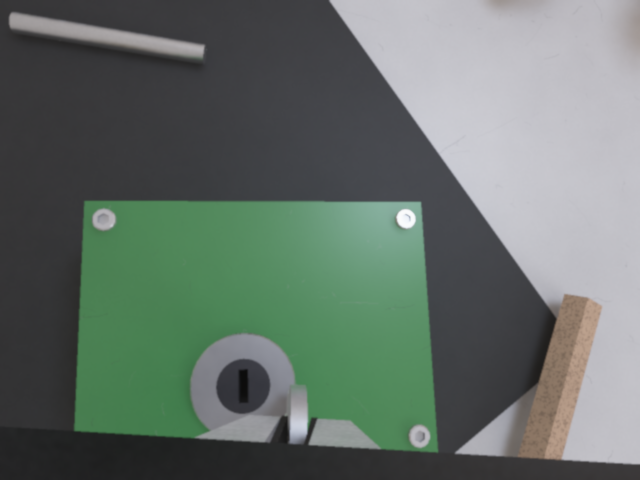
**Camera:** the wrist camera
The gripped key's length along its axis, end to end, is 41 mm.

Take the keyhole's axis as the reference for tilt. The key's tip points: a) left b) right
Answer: b

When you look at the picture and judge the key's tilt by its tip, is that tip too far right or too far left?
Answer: The tip is too far right.

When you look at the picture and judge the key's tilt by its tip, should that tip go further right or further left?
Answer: The tip should go further left.

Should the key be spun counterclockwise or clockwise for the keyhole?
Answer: Counterclockwise

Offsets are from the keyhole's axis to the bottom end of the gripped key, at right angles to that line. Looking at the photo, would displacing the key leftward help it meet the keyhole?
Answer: Yes

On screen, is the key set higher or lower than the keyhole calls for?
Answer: lower

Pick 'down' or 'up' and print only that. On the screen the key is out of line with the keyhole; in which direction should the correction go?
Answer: up

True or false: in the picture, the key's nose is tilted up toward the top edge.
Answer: True

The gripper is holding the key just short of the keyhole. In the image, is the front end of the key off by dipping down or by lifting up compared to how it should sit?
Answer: up
